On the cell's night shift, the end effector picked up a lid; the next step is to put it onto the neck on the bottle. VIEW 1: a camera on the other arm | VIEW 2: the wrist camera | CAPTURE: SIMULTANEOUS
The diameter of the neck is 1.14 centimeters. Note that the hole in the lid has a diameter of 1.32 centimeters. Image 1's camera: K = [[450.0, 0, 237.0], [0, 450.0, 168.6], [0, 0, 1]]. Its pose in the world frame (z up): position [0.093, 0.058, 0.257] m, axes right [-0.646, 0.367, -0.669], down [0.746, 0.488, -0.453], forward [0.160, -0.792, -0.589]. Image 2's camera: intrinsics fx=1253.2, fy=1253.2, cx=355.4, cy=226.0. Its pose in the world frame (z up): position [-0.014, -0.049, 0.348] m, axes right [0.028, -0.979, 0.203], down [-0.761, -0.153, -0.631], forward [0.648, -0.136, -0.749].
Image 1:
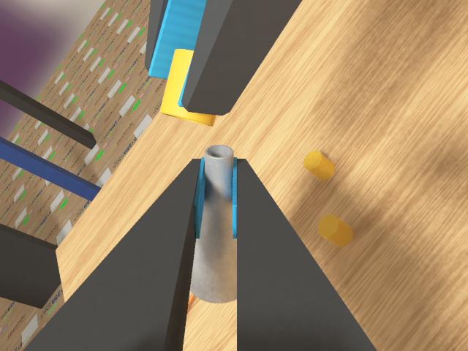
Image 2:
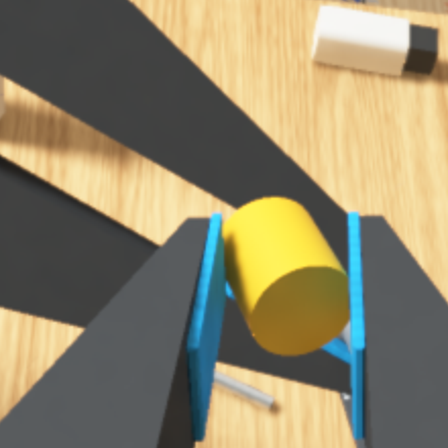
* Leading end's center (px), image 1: (186, 119)
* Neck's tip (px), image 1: (219, 151)
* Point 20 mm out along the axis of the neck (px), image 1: (218, 103)
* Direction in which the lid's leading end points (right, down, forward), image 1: [-0.25, 0.97, 0.05]
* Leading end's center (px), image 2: (264, 240)
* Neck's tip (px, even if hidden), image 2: (381, 344)
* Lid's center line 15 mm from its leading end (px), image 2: (295, 296)
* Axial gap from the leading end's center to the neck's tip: 28 mm
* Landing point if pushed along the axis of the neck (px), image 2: (257, 218)
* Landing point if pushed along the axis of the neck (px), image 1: (189, 196)
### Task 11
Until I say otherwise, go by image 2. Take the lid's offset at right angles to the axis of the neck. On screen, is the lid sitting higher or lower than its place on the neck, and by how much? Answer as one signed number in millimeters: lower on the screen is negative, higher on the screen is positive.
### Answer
+24 mm
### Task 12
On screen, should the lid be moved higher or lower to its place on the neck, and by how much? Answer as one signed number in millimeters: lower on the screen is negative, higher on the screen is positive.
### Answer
-24 mm
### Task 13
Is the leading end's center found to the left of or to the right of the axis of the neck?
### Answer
Left
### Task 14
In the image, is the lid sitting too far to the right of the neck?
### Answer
No
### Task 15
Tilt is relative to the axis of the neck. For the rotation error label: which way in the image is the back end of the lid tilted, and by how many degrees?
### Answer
Right, 16°
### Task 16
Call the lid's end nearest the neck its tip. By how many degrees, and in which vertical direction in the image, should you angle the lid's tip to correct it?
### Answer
26° down
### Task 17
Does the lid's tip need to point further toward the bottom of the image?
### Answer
Yes
